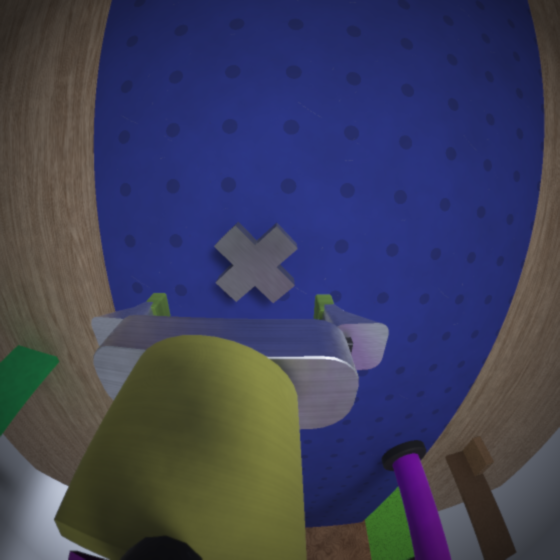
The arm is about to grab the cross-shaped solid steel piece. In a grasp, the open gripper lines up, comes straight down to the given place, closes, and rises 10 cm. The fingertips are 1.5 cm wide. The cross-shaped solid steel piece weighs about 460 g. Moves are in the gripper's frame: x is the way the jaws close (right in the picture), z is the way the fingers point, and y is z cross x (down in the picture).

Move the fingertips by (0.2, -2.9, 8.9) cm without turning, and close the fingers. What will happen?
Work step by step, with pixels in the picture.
Open fingertips: (202, 229) and (306, 228)
Their height above the table: 0.7 cm
Way in: clear.
The fingers overlap it by 1.0 cm from their tips.
They meet a corner or a slope.
That's too steep for friction to hold.
Answer: It slips out as the fingers close.

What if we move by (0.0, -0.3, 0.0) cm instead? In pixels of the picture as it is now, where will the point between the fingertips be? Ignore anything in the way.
(238, 302)

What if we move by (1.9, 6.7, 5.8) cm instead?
(272, 338)

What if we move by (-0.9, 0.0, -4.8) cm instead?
(206, 355)

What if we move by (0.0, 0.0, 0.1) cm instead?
(238, 305)

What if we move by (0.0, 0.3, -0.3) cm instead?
(238, 313)

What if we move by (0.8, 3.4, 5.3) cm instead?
(258, 310)

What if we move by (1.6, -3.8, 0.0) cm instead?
(262, 247)

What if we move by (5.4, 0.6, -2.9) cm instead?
(331, 342)
